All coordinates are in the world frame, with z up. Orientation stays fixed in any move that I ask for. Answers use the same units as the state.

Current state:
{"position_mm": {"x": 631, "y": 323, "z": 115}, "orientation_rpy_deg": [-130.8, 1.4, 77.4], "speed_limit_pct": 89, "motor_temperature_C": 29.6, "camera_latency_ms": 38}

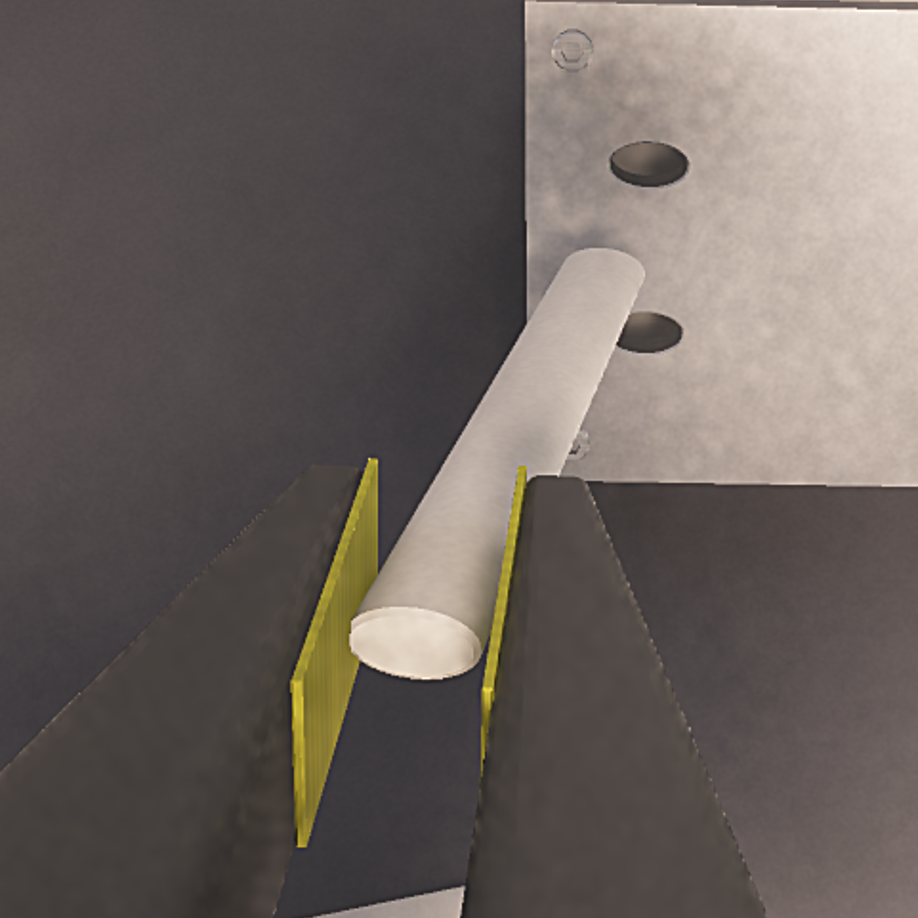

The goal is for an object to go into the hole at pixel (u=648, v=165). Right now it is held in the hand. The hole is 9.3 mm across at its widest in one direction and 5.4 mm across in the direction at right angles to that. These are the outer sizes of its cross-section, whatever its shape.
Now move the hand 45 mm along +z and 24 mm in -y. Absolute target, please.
{"x": 631, "y": 299, "z": 160}
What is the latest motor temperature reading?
29.6 C
